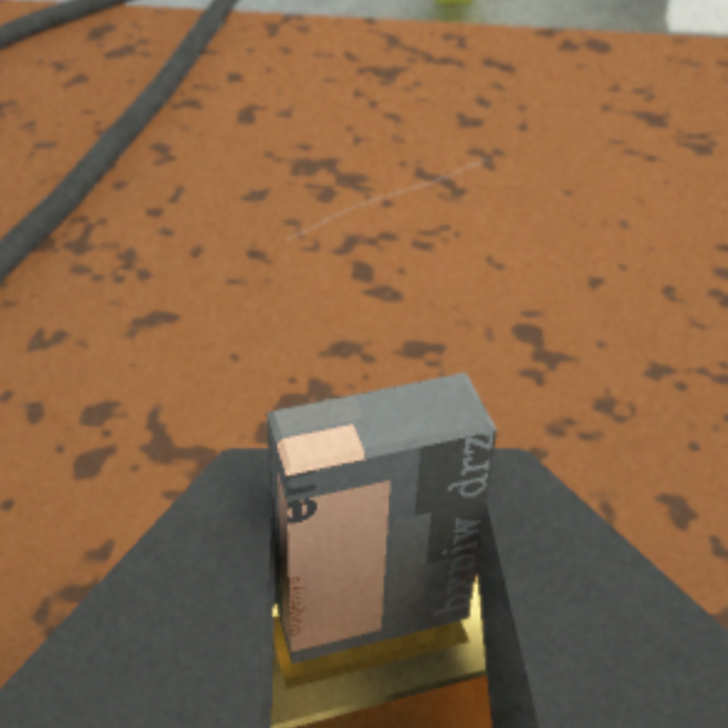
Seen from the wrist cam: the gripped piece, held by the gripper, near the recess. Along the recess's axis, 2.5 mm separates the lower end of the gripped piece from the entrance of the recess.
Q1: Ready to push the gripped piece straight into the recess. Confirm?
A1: Yes. It's lined up and straight, so slide it straight in.
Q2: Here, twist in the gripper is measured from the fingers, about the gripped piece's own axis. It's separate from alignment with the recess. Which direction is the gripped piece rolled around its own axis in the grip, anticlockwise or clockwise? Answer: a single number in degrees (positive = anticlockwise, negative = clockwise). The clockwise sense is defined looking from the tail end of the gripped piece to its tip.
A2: 15
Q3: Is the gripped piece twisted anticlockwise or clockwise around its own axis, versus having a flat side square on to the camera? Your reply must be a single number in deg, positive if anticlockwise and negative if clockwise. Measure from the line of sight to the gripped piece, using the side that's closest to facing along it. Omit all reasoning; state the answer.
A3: 20
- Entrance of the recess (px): [368, 629]
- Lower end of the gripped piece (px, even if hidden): [371, 612]
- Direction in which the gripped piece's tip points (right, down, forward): [0.00, 0.81, 0.58]
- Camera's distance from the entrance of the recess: 10.4 cm
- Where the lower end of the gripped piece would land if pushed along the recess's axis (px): [370, 628]
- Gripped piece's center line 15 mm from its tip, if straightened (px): [376, 506]
